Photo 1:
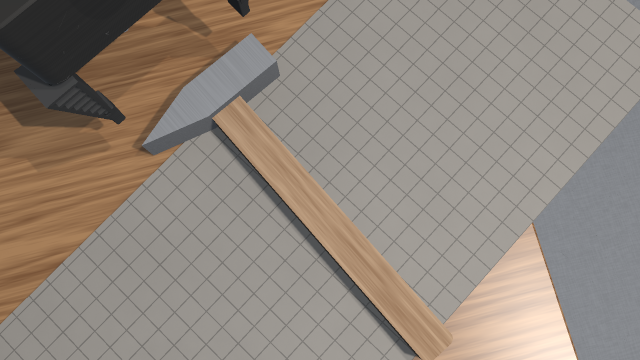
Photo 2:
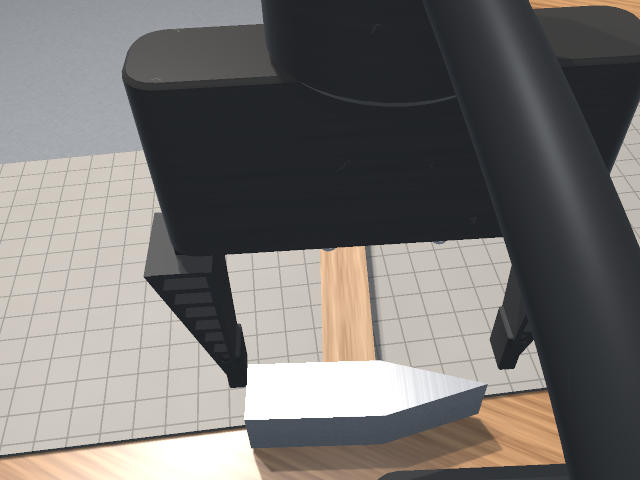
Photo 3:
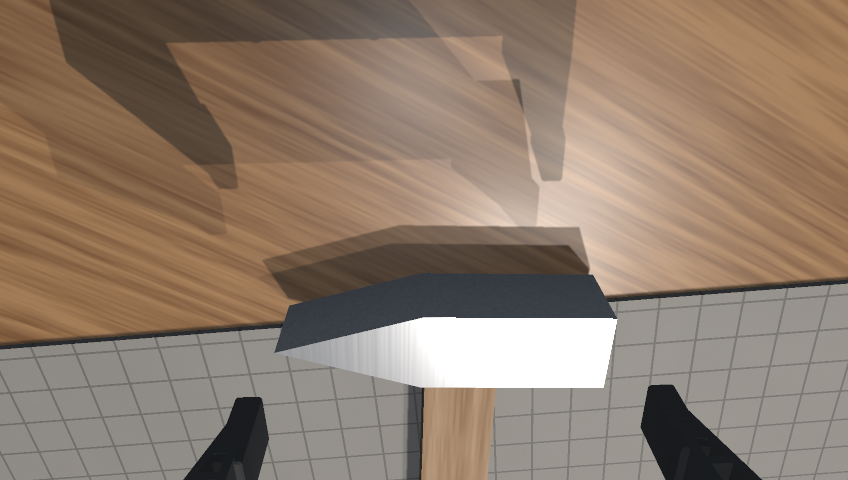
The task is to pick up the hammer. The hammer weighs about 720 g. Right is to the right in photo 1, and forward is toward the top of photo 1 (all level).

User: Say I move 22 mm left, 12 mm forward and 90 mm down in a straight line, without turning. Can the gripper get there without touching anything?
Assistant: No.
